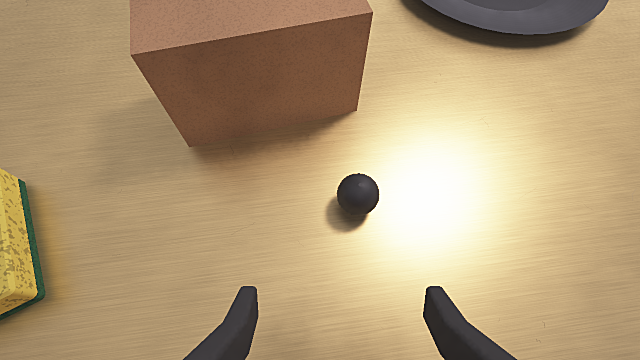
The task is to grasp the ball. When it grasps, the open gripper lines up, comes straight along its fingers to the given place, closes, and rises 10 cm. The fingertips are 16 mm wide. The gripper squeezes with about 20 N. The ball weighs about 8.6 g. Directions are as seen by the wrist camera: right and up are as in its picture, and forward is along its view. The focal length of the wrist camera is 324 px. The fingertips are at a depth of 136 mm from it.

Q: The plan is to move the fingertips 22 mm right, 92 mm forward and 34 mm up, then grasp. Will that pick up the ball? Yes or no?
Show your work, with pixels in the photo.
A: Open fingertips: (314, 205) and (413, 205)
Their height above the table: 13 mm
Way in: clear.
The fingers overlap it by 11 mm from their tips.
Width at the pads: 28 mm
Once gripped, the pads press on it about 15° from head-on.
Weight: about 8.6 g
Center of mass: (358, 194)
The pads can hold that.
Answer: Yes
